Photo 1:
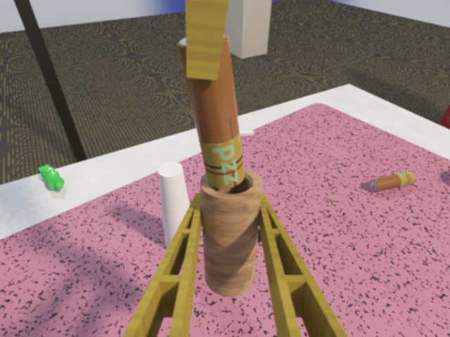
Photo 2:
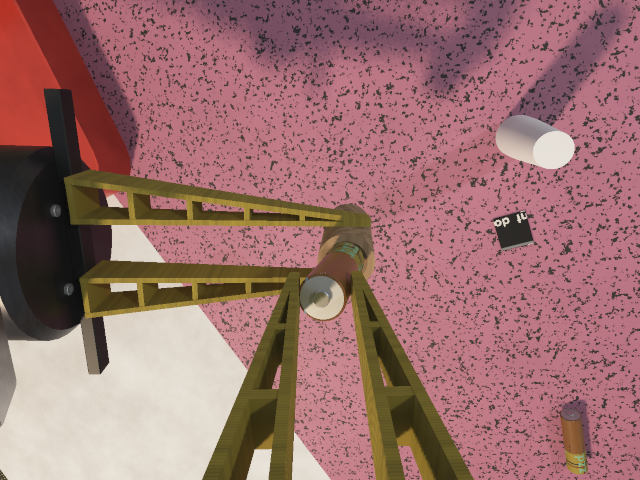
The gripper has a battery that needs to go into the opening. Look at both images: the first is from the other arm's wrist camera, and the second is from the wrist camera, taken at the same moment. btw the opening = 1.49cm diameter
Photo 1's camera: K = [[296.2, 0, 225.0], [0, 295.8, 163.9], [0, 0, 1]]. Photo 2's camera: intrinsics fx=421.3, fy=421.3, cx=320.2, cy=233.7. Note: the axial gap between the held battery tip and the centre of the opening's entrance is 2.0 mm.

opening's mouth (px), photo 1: (230,181)
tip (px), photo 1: (226,176)
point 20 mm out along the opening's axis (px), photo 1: (231,132)
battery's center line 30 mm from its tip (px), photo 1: (213,104)
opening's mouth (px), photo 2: (346,261)
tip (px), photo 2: (345,259)
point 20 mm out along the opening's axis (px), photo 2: (345,281)
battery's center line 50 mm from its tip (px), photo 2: (321,298)
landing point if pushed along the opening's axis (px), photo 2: (346,257)
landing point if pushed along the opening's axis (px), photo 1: (226,181)
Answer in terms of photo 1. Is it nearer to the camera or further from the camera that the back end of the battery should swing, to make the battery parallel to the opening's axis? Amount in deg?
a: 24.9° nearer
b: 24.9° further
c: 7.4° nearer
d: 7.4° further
d
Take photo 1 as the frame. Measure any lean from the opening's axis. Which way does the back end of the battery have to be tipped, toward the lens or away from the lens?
Away from the lens
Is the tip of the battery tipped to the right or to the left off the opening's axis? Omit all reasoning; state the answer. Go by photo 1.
right
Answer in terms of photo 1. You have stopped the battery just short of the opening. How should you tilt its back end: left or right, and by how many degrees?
Right, 7.6°
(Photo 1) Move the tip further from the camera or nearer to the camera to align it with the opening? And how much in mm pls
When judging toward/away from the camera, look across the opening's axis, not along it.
0 mm
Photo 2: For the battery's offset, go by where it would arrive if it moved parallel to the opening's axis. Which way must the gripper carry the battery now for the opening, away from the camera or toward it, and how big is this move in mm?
Away from the camera, 2 mm.
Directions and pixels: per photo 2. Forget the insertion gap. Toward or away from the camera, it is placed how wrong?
Too much toward the camera
